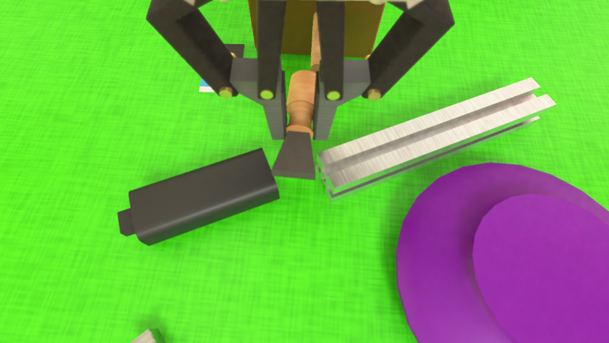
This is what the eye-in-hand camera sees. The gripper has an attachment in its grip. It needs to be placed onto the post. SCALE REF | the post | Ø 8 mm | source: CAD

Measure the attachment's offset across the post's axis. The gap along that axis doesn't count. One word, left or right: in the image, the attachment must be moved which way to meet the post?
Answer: right
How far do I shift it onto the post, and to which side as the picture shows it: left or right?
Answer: 6 mm to the right
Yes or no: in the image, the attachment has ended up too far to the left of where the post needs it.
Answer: Yes
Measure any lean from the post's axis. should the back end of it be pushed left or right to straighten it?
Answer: right
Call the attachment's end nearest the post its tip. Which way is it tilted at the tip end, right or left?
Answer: right
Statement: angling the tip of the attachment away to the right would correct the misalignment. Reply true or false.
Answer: false
